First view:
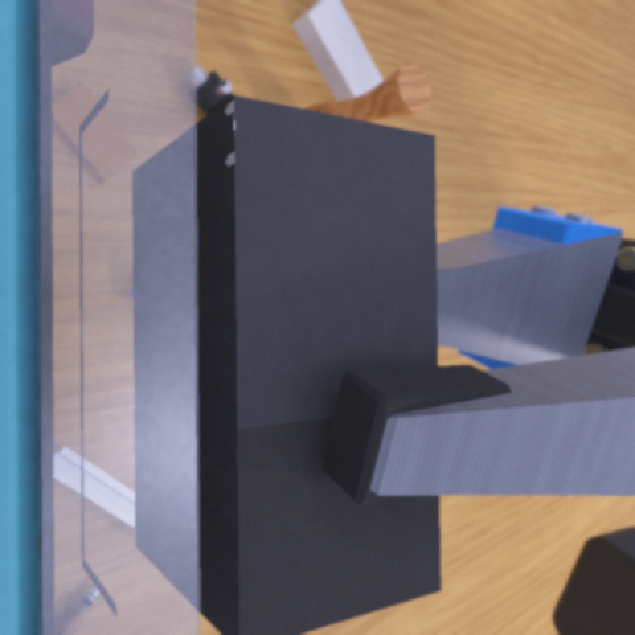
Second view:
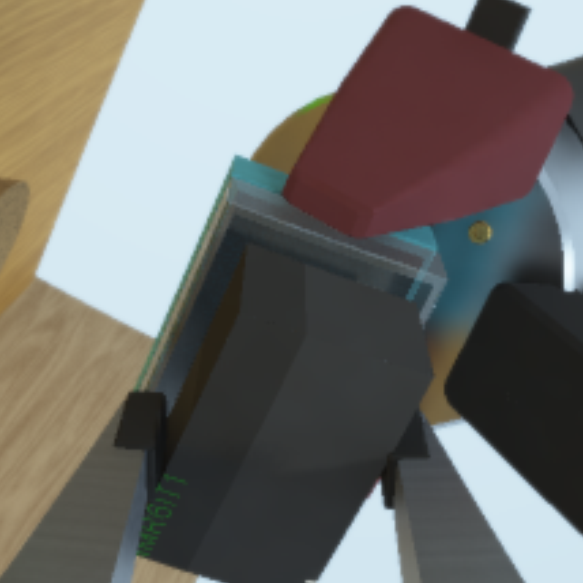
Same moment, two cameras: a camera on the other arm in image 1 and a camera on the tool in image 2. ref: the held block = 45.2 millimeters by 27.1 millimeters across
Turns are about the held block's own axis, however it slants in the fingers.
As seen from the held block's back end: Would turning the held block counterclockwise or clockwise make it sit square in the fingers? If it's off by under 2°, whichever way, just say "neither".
Counterclockwise
